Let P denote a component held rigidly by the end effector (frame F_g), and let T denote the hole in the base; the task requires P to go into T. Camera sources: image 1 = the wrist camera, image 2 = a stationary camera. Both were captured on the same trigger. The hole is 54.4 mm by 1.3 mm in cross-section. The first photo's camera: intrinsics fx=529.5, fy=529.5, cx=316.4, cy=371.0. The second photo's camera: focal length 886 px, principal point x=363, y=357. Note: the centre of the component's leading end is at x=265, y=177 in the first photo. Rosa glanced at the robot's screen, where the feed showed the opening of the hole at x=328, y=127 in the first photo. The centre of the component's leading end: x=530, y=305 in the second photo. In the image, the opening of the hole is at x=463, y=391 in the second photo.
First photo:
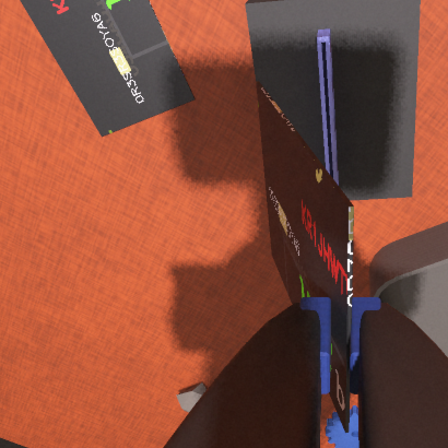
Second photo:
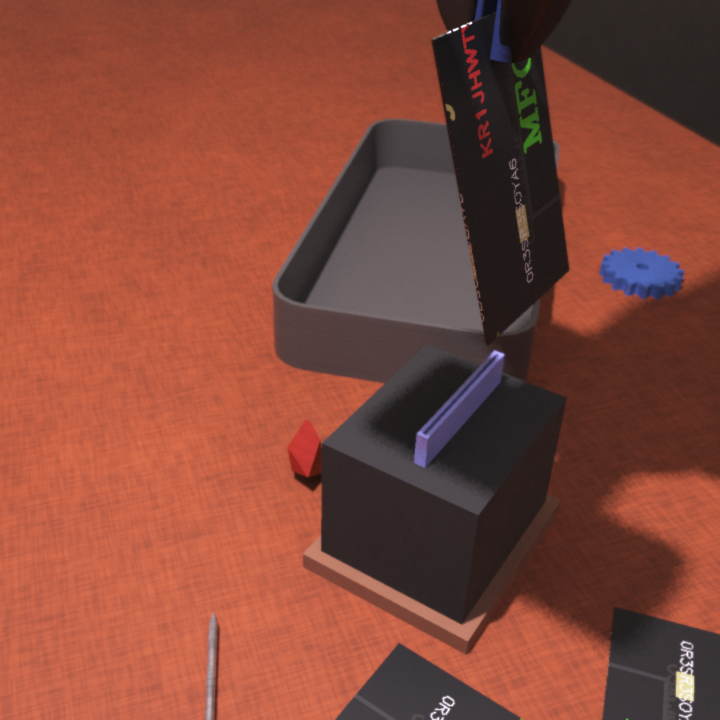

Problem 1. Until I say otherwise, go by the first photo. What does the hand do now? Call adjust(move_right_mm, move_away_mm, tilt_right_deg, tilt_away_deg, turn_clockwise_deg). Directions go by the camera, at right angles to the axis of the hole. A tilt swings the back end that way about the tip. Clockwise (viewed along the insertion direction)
adjust(17.9, -5.5, -17, 5, -3)
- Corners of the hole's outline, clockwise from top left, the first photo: x=321, y=45, x=325, y=45, x=334, y=196, x=331, y=196
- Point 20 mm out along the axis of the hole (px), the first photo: x=327, y=147
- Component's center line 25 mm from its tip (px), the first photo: x=282, y=210
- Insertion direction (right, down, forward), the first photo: [0.04, -0.67, 0.74]
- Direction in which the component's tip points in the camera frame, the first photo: [-0.26, -0.63, 0.73]
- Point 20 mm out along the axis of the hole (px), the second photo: x=469, y=343
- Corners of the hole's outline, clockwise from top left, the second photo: x=494, y=355, x=498, y=356, x=427, y=432, x=424, y=431
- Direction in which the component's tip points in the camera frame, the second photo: [0.22, 0.88, 0.43]
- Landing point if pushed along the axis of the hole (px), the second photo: x=513, y=410
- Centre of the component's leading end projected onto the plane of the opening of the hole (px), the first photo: x=278, y=132
